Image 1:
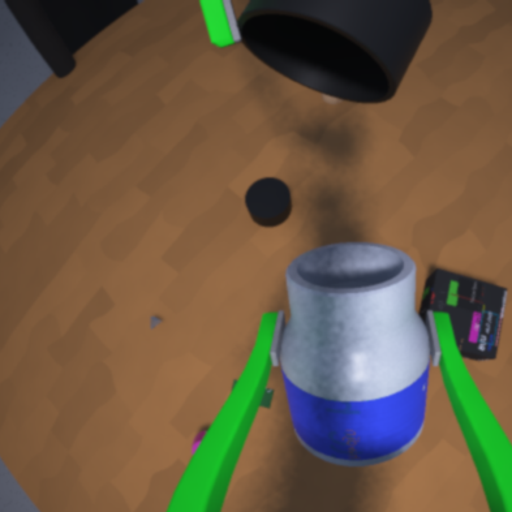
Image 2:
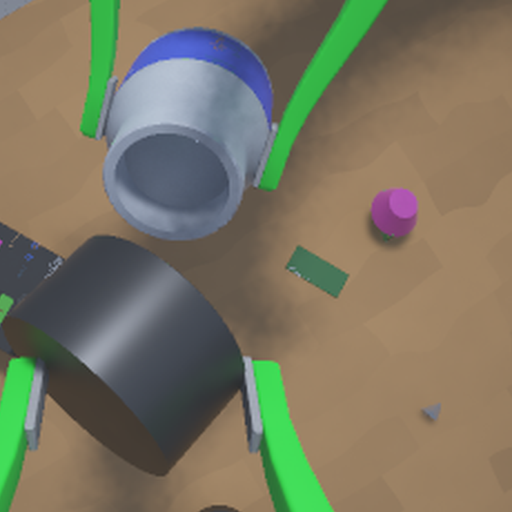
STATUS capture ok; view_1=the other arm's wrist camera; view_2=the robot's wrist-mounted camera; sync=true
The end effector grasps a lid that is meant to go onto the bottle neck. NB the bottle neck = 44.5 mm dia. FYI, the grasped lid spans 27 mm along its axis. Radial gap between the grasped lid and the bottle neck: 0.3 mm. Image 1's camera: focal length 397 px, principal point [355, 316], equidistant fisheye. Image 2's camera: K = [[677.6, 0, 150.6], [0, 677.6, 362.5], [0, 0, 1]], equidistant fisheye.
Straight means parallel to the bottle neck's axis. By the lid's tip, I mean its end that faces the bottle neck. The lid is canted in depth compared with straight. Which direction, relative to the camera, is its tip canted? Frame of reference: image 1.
Toward the camera
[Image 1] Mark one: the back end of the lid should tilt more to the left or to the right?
left
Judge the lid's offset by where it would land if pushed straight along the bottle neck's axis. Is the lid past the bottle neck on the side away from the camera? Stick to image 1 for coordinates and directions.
No
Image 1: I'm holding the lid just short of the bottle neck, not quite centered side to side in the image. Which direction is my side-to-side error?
Leftward.
